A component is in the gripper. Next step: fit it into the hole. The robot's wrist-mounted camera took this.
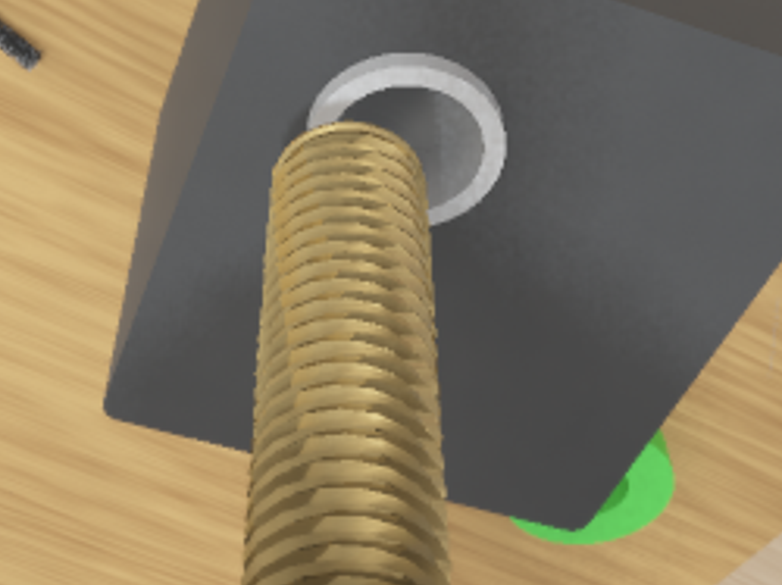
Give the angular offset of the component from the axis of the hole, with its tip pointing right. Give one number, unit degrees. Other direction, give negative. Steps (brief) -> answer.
Tip at (348, 179)
50 mm back along its center line: (346, 487)
If it were straight, that would be at (349, 486)
The difference has a component of 2.6 px left
At about 10.12 px/mm, that's 2.6 / 10.12 = 0.3 mm
Its rear end leans asin(0.3 / 50) = 0° that way
So: 0

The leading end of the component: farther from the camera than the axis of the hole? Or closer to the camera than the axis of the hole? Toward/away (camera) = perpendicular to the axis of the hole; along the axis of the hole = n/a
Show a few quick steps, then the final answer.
Tip at (348, 179), hole at (405, 151)
Gap along the axis ≈ 9.4 mm
Pushed straight in, it lands at (348, 137)
Its miss has a component of 15.5 px closer to the camera
Scale that way ≈ 6.05 px/mm
Offset = 15.5 / 6.05 = 2.6 mm
So: closer

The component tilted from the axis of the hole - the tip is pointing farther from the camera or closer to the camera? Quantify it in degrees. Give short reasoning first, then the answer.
If it were straight, the component would be seen about 37° from end-on
It's seen about 37° from end-on
Its rear end leans 37 - 37 = 0°
So: 0°

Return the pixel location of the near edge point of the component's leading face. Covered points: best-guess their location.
(346, 122)

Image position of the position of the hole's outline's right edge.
(484, 148)

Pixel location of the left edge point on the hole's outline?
(327, 153)

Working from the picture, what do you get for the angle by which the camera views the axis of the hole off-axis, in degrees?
36°

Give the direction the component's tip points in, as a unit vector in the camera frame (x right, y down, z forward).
[0.01, -0.60, 0.80]

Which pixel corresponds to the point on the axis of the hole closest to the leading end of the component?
(408, 194)
